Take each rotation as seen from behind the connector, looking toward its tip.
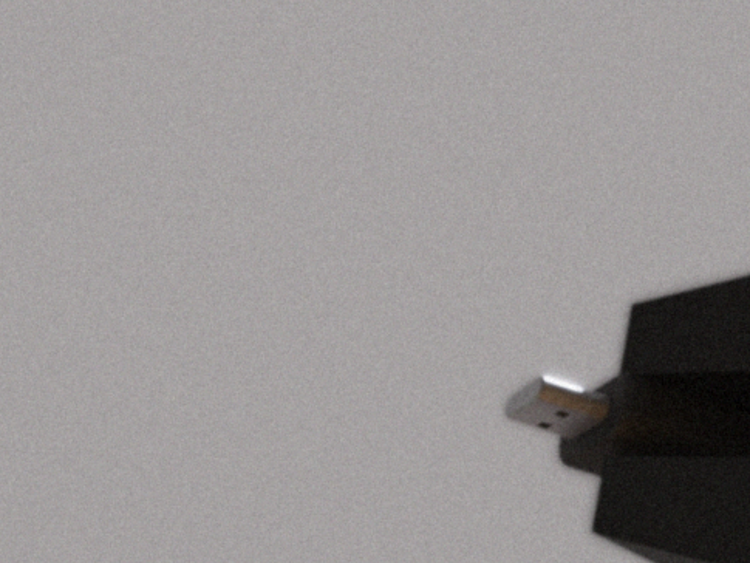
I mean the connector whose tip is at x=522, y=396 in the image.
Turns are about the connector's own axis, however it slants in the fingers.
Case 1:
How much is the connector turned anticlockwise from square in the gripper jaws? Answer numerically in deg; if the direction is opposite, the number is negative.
-9
